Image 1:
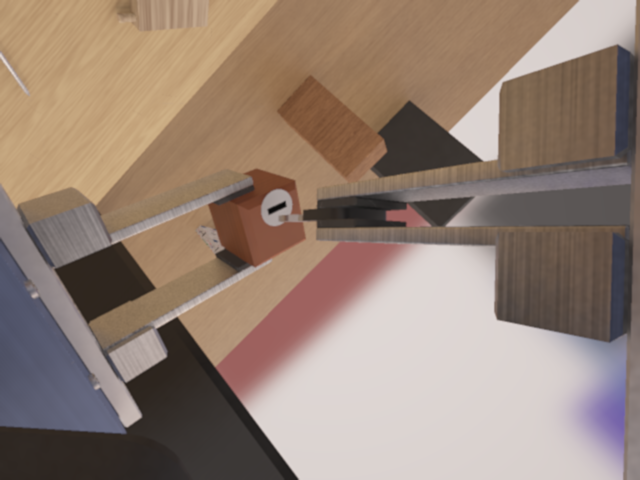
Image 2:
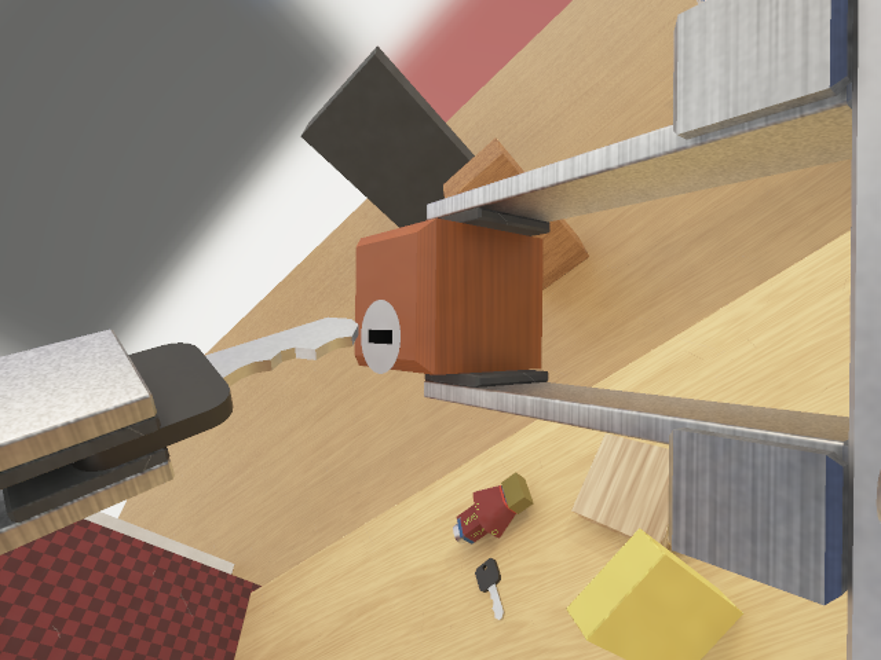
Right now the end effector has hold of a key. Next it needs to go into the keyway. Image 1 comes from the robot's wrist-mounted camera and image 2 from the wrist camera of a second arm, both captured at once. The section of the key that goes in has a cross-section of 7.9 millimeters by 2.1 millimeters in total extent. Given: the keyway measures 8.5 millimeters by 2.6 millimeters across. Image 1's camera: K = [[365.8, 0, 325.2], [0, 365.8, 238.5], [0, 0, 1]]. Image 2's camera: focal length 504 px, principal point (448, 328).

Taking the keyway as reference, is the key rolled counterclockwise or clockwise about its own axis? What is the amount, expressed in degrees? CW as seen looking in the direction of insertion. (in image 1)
26 degrees clockwise

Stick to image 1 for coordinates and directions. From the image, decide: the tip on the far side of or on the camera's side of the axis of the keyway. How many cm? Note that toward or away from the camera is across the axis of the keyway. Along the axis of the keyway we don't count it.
0.0 cm

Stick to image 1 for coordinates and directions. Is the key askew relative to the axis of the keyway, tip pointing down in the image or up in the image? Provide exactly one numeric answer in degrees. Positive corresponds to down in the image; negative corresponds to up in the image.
13

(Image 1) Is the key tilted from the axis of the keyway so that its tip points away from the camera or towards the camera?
Away
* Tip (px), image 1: (283, 219)
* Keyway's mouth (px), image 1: (277, 207)
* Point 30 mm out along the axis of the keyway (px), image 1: (331, 230)
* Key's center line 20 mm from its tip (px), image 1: (316, 217)
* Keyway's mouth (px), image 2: (379, 336)
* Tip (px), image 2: (354, 326)
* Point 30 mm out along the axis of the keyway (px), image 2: (208, 336)
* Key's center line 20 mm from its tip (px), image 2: (242, 364)
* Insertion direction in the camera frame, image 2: [0.77, 0.01, 0.64]
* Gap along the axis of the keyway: 0.7 cm
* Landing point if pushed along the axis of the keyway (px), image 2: (386, 327)
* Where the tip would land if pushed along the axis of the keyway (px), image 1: (273, 214)

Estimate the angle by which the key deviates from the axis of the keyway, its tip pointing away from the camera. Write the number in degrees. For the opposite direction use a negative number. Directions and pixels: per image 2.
-1

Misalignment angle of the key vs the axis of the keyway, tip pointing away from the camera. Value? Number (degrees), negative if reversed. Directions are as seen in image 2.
-1

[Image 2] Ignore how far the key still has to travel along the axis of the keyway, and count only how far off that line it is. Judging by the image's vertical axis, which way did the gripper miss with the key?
Up

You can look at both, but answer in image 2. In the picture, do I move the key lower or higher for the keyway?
Move it lower in the picture.
